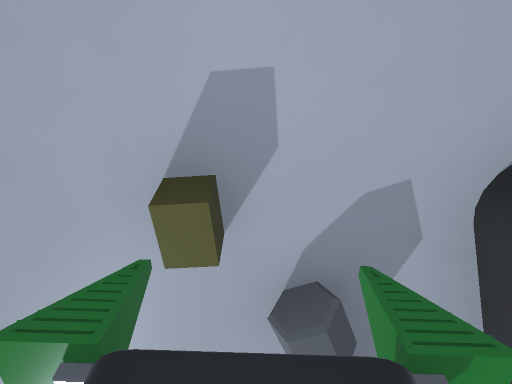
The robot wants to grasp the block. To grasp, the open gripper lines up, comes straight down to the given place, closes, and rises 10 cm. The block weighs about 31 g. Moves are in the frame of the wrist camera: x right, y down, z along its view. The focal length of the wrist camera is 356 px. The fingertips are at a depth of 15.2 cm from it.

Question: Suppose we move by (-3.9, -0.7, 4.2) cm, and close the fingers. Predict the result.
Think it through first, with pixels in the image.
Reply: Open fingertips: (103, 234) and (266, 239)
Their height above the table: 1.7 cm
Way in: clear.
The fingers overlap it by 1.2 cm from their tips.
Width at the pads: 2.9 cm
Once gripped, the pads press on it head-on.
Weight: about 31 g
Center of mass: (190, 221), 0.9 cm horizontally from the middle of where it's gripped
The pads can hold that.
Answer: It's held firmly, and lifts cleanly.

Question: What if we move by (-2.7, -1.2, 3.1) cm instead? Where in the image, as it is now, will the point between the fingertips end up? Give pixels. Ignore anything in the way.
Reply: (202, 230)

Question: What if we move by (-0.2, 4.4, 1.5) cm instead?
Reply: (250, 354)

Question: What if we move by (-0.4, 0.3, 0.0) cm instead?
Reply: (246, 273)
